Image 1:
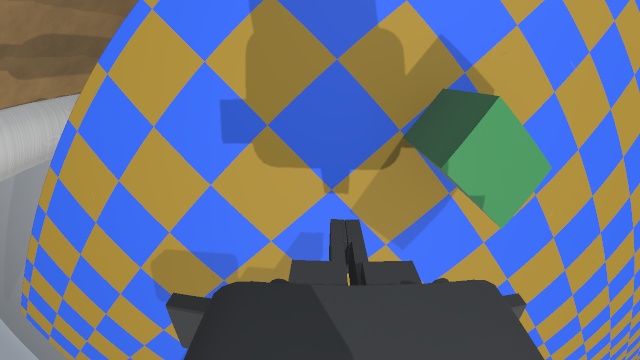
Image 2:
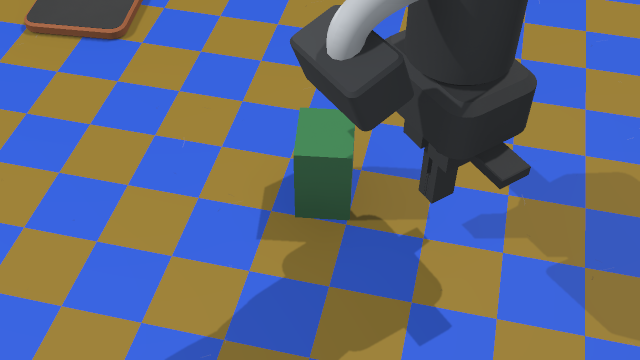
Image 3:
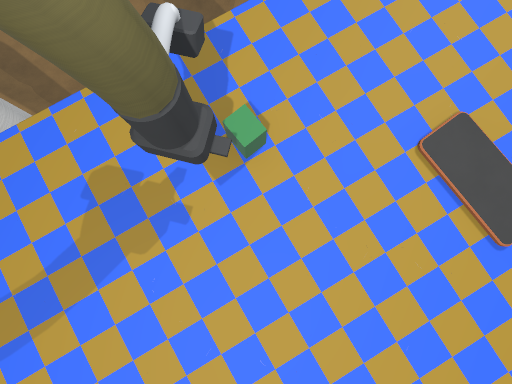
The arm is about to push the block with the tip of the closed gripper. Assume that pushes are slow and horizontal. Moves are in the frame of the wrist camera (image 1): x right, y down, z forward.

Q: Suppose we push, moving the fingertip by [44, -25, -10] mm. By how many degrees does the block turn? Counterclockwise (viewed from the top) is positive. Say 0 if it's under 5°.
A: 0

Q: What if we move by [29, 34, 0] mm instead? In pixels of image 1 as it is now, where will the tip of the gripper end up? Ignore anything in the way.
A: [409, 310]

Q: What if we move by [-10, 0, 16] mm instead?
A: [317, 228]

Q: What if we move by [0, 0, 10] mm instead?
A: [341, 230]
